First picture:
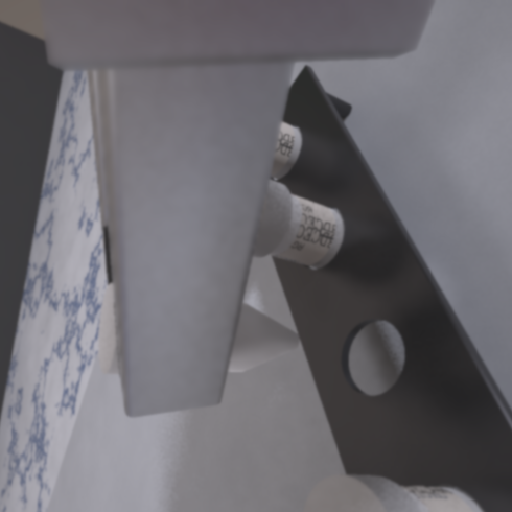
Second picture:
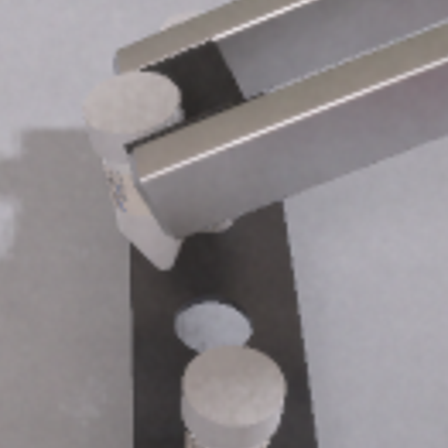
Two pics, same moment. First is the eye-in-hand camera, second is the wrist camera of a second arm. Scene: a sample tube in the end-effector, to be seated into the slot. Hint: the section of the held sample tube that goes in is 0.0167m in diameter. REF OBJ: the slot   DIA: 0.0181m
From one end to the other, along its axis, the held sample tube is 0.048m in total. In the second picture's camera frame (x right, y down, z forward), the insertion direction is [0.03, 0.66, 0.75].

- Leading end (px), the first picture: [294, 340]
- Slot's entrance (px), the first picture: [370, 356]
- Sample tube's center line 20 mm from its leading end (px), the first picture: [222, 336]
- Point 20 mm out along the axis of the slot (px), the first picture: [306, 344]
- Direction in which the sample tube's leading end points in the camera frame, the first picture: [0.94, 0.08, 0.32]
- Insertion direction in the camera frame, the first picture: [0.88, 0.18, 0.45]
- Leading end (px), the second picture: [164, 263]
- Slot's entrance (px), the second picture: [213, 324]
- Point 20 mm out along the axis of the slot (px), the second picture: [219, 264]
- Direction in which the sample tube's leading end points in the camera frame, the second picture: [0.20, 0.66, 0.73]
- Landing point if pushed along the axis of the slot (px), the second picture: [163, 293]
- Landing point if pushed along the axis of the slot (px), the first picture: [325, 346]
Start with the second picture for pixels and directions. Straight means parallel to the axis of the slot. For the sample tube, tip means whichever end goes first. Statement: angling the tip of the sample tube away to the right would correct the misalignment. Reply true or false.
false
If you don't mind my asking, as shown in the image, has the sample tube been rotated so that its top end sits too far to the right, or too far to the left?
Its top end sits 10° too far to the left.
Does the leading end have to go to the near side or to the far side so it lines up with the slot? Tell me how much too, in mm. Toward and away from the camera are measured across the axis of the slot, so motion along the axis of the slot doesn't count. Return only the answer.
Near side, 8.6 mm
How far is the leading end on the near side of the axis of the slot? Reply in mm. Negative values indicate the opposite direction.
-8.6
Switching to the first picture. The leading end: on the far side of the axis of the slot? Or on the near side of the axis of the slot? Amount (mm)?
Far side, 15.0 mm
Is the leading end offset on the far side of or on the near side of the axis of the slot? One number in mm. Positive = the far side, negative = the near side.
15.0
